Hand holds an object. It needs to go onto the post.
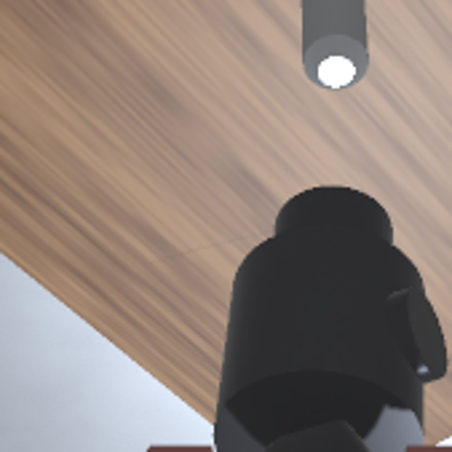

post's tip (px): (336, 71)
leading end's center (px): (333, 229)
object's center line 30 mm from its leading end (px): (318, 434)
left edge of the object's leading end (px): (274, 229)
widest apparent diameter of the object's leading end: 118 px
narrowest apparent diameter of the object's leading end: 88 px
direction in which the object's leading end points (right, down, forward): [0.08, -0.75, 0.66]
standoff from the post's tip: 23 mm
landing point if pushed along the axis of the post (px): (328, 100)
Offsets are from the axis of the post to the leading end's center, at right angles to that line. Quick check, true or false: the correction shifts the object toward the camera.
True
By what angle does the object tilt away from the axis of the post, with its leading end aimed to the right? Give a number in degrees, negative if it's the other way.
4
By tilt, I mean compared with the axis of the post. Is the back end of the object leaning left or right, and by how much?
Left, 4°
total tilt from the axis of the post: 4°
